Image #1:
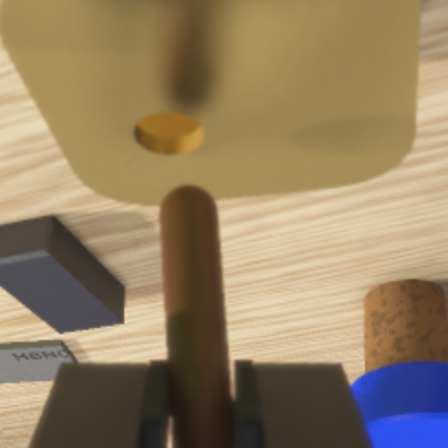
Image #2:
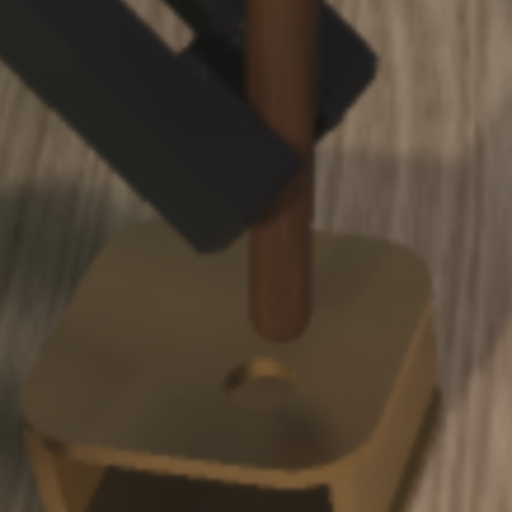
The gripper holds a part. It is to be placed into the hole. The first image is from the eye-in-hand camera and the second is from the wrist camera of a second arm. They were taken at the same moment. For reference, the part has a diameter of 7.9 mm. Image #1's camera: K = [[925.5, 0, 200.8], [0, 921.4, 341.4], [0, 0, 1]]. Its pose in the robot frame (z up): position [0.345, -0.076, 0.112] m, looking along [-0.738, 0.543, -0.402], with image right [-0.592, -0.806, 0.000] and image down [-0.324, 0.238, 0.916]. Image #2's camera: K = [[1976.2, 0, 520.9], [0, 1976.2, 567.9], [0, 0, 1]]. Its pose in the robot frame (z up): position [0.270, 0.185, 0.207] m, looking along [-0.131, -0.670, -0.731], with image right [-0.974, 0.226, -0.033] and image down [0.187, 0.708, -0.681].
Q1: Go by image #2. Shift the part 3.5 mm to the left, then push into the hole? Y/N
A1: No. Tilt the part's back end 7° to the left, pivoting on its tip. Then make that move, and slide it straight in.
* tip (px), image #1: (186, 188)
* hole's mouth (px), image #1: (168, 134)
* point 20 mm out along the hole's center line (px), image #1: (166, 265)
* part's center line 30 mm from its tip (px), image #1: (201, 405)
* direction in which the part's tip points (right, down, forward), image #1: [-0.06, -0.95, 0.30]
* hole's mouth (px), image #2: (260, 383)
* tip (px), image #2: (280, 336)
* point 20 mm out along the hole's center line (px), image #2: (239, 261)
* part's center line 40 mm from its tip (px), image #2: (282, 64)
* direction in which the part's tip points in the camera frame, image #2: [-0.09, 0.69, 0.72]
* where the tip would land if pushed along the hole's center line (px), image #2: (286, 376)
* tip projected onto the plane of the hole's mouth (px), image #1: (187, 145)
